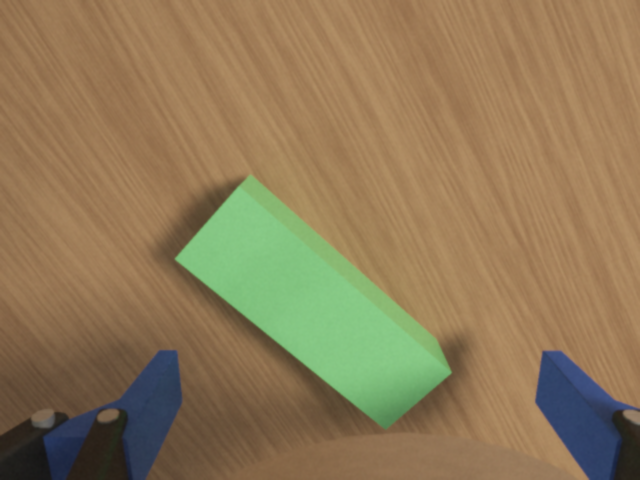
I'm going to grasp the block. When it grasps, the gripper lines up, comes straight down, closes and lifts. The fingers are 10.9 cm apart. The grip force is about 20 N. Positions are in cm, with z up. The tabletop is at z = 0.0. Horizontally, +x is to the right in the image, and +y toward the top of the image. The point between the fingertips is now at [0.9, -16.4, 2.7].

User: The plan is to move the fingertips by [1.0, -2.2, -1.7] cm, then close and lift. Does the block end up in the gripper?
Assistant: No
